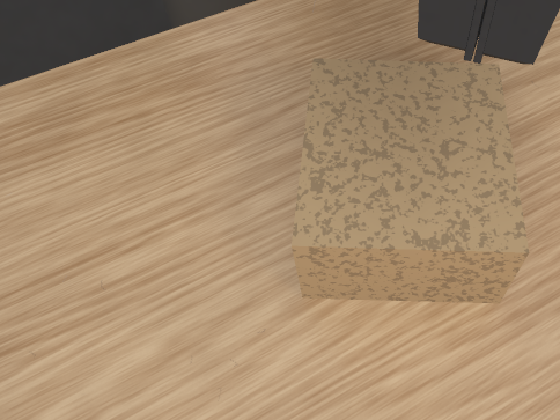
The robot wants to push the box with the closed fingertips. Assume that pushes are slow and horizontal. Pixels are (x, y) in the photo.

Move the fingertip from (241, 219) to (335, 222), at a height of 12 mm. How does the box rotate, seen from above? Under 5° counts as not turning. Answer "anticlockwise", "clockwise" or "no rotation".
anticlockwise

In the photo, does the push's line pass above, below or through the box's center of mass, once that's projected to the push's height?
Below it

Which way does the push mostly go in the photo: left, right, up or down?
right
